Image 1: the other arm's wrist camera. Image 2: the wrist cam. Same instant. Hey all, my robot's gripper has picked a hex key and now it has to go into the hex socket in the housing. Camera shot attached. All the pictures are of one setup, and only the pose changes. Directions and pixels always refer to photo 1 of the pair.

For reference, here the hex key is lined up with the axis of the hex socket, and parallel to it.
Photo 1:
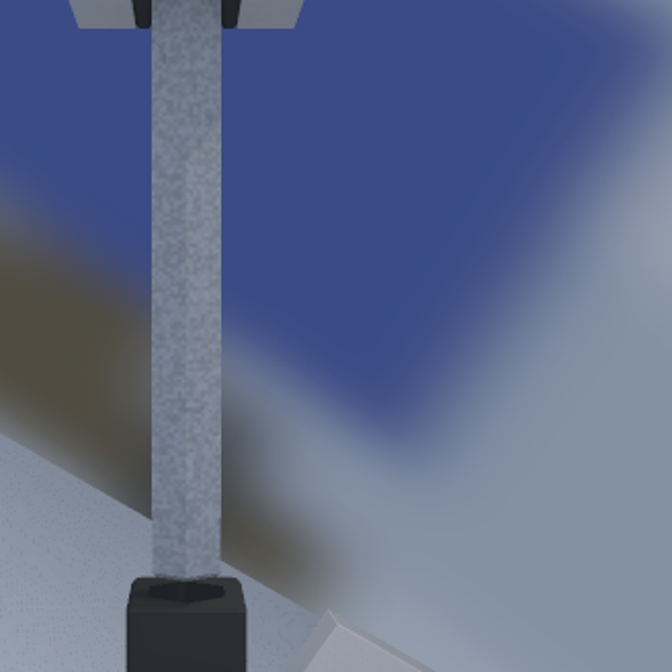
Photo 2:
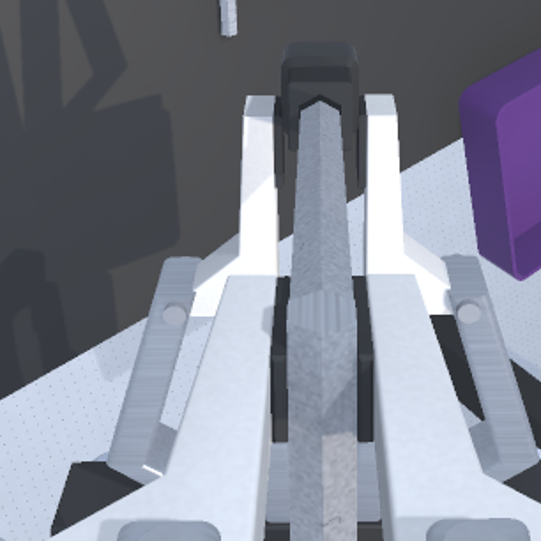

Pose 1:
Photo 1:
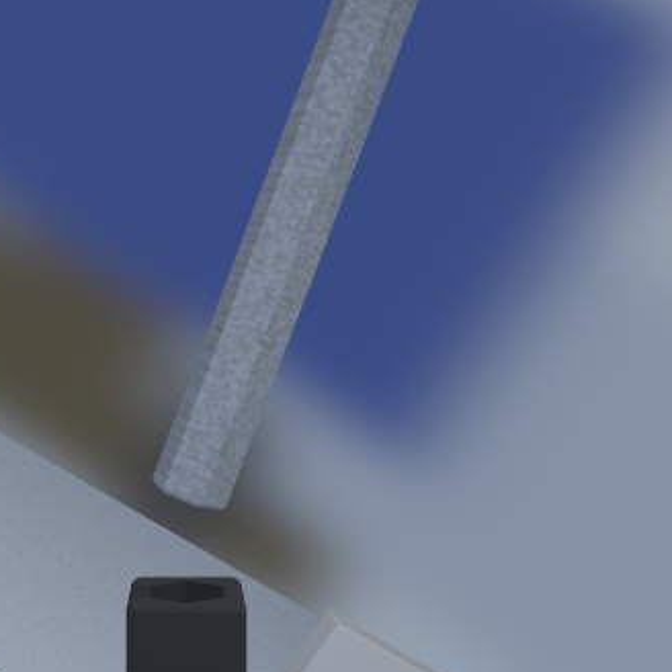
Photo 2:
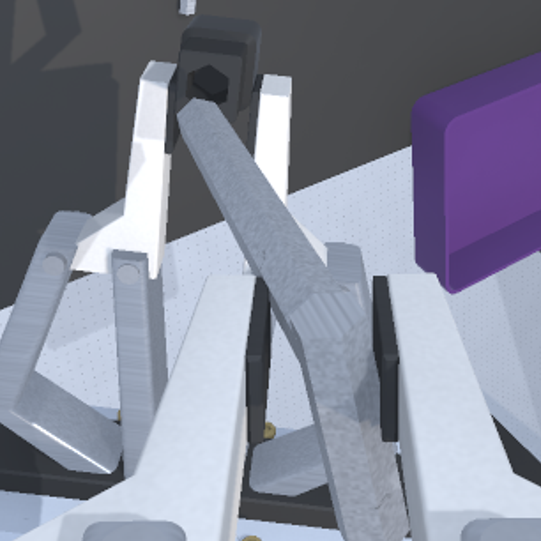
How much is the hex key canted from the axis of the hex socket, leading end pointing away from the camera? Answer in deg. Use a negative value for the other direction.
0
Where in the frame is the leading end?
(187, 497)
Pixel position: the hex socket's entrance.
(186, 591)
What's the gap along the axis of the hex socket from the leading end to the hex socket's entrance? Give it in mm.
10 mm

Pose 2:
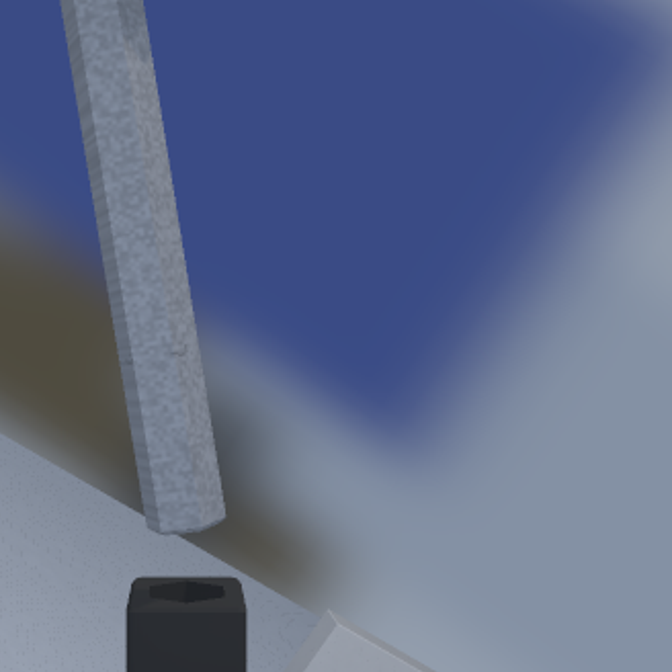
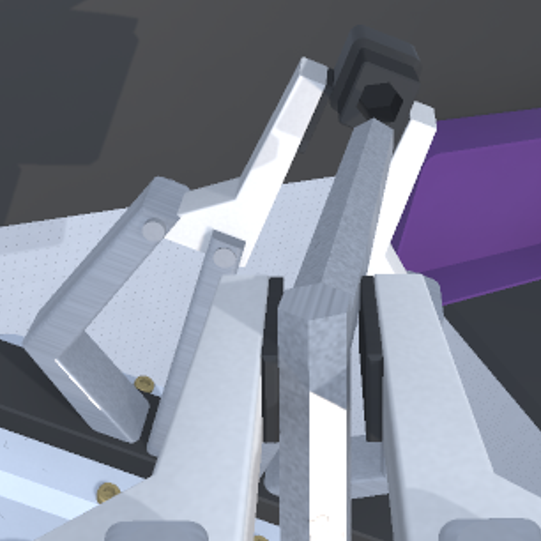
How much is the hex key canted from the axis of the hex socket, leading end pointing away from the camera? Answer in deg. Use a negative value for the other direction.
0
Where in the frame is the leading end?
(187, 526)
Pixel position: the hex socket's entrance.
(186, 591)
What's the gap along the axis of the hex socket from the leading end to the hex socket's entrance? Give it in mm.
7 mm

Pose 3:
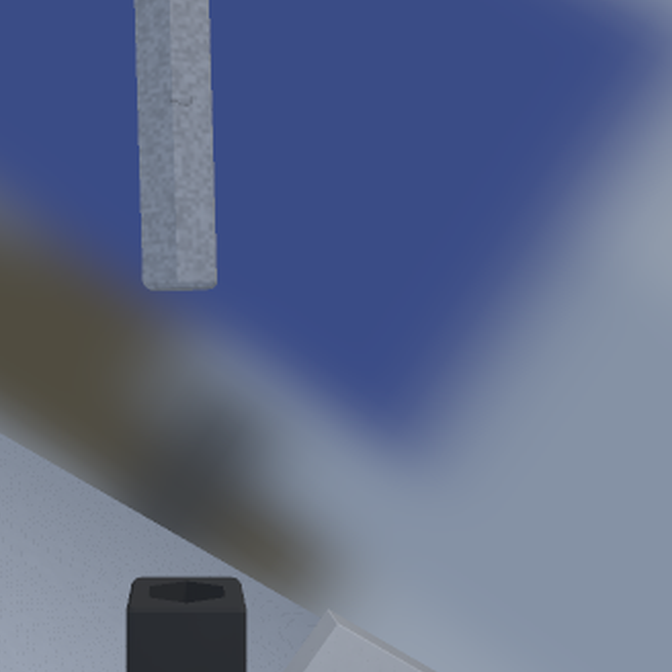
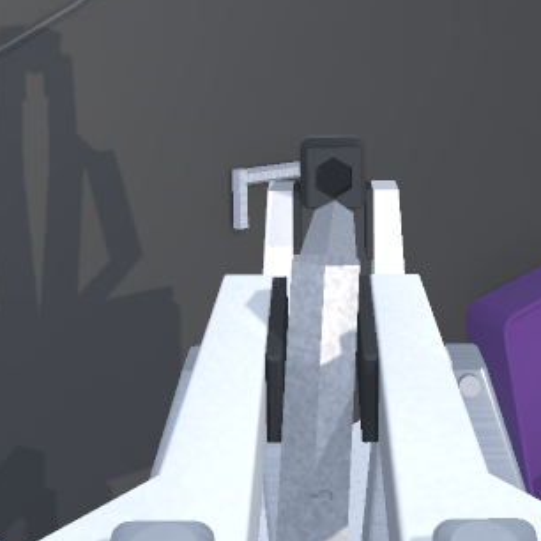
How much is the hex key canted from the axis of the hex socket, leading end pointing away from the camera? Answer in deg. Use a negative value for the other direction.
-1
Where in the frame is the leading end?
(180, 289)
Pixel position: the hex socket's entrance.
(186, 591)
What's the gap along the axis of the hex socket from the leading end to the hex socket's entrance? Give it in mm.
29 mm
